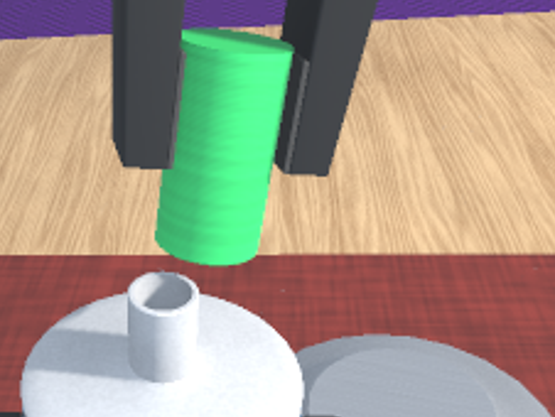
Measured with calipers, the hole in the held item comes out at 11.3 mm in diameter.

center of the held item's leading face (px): (206, 243)
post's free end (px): (163, 292)
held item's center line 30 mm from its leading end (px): (234, 44)
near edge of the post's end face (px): (161, 314)
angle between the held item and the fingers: 0 deg
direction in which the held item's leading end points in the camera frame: [-0.11, 0.88, 0.47]
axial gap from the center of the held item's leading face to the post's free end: 1.7 mm
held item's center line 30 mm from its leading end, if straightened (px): (215, 54)
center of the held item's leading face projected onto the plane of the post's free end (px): (205, 252)
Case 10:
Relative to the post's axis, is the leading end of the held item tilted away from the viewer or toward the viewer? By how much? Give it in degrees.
toward, 10 deg
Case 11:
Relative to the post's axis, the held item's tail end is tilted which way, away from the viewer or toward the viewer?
away
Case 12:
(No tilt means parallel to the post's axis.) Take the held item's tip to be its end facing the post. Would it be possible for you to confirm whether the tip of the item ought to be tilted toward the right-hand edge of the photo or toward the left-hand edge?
It ought to be tilted toward the right-hand edge.
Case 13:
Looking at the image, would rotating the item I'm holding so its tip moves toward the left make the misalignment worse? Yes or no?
Yes
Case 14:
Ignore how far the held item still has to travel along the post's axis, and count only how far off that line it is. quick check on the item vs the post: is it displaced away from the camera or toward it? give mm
away from the camera, 10.4 mm
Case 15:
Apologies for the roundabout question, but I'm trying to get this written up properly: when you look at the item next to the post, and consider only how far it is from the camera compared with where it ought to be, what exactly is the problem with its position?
It's too far from the camera
